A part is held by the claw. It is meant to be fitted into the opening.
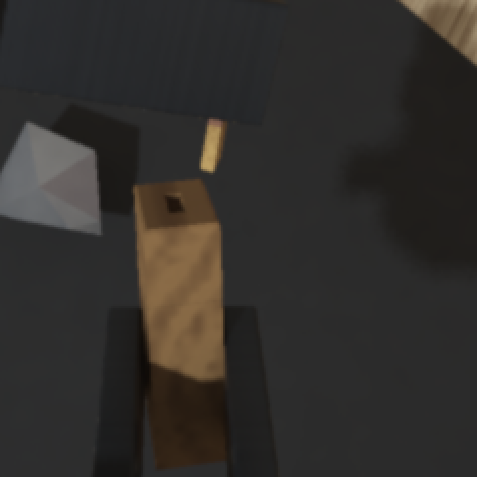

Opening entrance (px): (174, 203)
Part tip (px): (210, 163)
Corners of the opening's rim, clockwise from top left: (164, 195), (180, 193), (185, 211), (169, 213)
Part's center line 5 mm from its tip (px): (216, 133)
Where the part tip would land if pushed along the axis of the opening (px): (211, 198)
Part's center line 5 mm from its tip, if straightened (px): (209, 132)
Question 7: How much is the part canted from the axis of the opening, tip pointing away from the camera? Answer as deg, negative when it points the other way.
2
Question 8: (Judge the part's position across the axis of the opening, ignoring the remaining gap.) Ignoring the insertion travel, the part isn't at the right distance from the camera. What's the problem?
It's too far from the camera.
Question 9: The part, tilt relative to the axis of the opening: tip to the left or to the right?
Left
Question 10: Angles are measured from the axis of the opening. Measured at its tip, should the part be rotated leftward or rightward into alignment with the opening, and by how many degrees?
Rightward, 11°
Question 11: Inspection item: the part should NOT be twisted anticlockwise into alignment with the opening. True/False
False
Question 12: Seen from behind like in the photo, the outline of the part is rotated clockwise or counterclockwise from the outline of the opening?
clockwise
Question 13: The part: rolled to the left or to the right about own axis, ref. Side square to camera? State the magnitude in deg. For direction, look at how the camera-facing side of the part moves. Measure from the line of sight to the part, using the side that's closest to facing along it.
Unclear from this view: probably between 33° left and 5° left. A closer look or another angle would help.
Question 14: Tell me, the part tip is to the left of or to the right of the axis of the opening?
Right
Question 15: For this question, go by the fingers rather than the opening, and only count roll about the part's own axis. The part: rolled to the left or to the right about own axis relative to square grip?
Left
